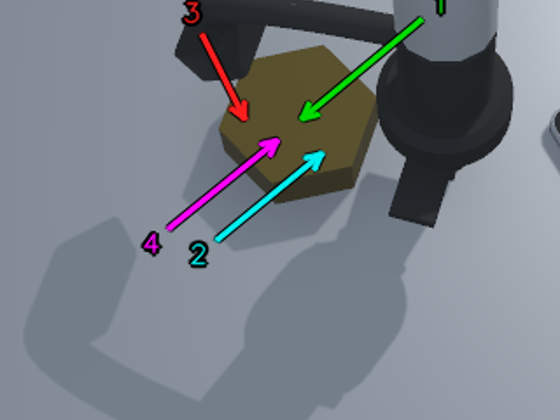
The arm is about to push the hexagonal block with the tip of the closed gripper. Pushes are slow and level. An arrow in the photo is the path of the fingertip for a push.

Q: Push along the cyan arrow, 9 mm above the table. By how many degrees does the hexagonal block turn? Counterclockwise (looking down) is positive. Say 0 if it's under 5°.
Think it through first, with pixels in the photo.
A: The push goes from (217, 239) to (321, 154).
In the photo, it goes mostly right.
The center of mass is at (299, 124). Projected to the push's height, it's at (300, 128).
The push's line passes below the center of mass.
Pushing right, below the center of mass, turns it counterclockwise.
Answer: 35
